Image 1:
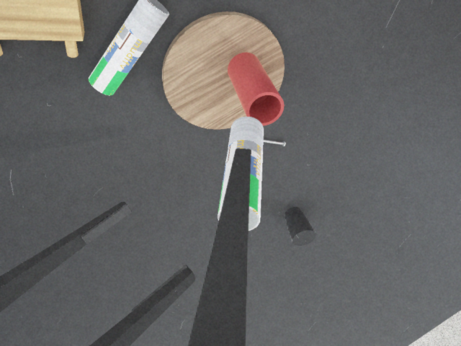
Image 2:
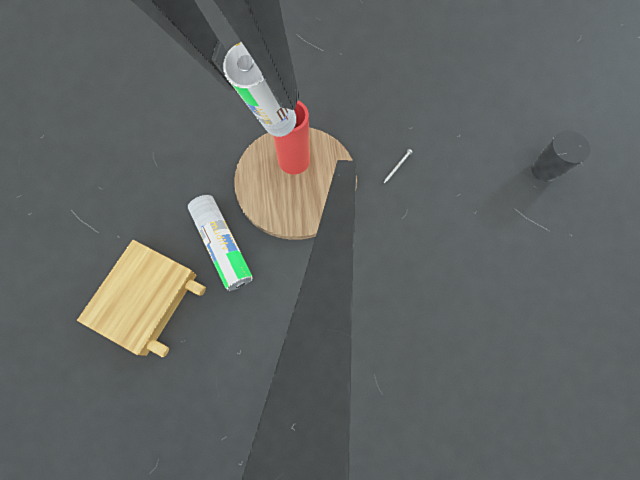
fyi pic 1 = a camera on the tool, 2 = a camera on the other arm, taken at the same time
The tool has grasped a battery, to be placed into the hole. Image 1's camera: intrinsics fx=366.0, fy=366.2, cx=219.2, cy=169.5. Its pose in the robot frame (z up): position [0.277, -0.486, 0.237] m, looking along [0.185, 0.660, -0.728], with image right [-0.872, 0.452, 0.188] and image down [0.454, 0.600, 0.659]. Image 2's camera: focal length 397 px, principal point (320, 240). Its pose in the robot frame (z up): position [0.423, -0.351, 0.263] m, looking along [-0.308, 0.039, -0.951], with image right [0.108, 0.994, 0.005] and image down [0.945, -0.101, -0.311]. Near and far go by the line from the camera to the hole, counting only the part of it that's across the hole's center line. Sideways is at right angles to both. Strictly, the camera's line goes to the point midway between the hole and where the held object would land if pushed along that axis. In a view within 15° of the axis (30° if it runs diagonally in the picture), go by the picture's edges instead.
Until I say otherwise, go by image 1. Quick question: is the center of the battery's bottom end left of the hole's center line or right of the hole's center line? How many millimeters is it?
14 mm left

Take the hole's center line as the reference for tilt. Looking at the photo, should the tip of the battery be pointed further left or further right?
It should be pointed further left.
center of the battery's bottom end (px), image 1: (247, 129)
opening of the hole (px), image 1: (265, 109)
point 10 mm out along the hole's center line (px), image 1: (269, 118)
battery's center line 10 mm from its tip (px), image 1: (246, 140)
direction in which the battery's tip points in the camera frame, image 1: [0.11, -0.67, 0.73]
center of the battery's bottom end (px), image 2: (279, 120)
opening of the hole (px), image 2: (289, 115)
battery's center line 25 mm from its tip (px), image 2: (269, 103)
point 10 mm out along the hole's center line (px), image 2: (287, 104)
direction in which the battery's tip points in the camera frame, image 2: [0.10, 0.03, 0.99]
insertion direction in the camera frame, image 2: [-0.01, 0.31, 0.95]
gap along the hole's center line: 16 mm
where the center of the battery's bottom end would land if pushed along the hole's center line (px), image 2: (282, 136)
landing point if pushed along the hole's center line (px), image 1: (240, 114)
